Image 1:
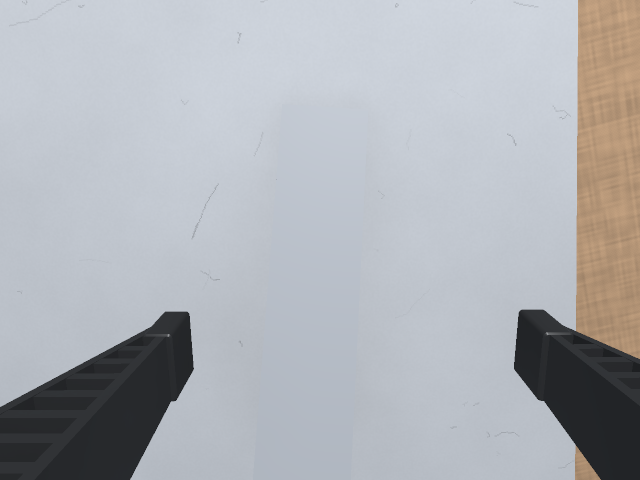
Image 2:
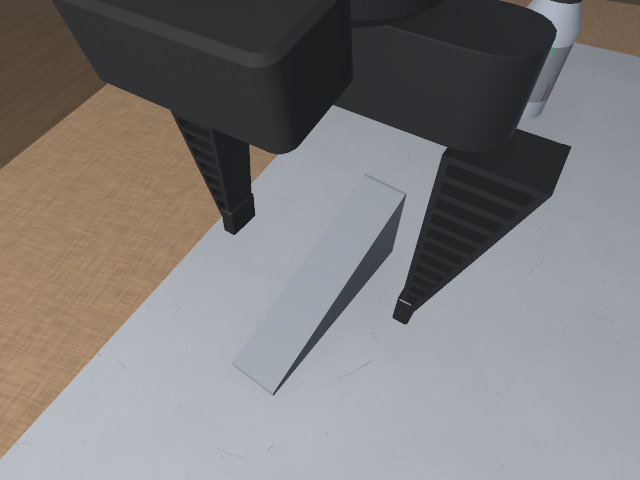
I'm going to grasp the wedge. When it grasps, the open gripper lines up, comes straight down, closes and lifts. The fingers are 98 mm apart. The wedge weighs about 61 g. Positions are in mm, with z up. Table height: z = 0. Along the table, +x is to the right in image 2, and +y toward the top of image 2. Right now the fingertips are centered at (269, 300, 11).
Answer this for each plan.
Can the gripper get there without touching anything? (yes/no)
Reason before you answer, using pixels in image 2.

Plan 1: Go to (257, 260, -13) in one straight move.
Path of the gripper's tip: (317, 262) to (293, 350)
Height above the table: 11 mm to -13 mm
After 23 mm, a finger hits the table at (234, 247).
Answer: no
